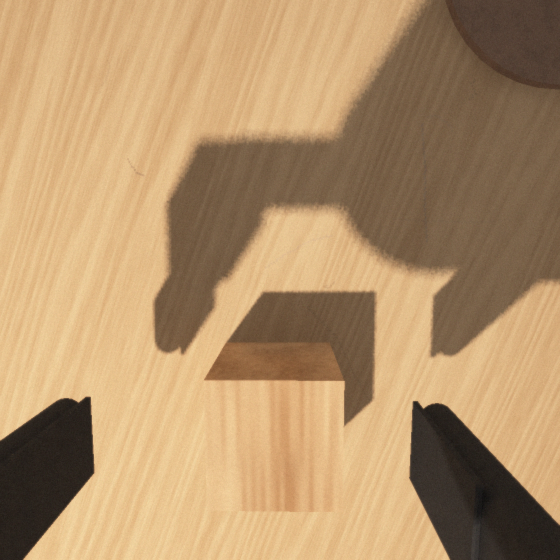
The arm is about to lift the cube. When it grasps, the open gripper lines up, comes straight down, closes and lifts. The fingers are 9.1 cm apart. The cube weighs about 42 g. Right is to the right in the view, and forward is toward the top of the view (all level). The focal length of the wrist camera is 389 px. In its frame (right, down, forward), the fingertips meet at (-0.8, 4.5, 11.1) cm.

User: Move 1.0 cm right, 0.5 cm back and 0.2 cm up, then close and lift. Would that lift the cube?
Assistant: No.

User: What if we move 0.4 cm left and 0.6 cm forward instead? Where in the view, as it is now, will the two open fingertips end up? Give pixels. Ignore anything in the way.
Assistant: (78, 415) and (397, 420)

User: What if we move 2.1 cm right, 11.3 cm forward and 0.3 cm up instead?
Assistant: (147, 7) and (519, 5)

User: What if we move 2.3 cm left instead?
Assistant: (13, 433) and (327, 438)

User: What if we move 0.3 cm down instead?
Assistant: (98, 429) and (407, 434)

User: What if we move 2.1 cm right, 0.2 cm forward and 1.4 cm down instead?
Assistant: (177, 406) and (461, 410)

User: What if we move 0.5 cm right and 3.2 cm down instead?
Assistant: (150, 391) and (397, 394)
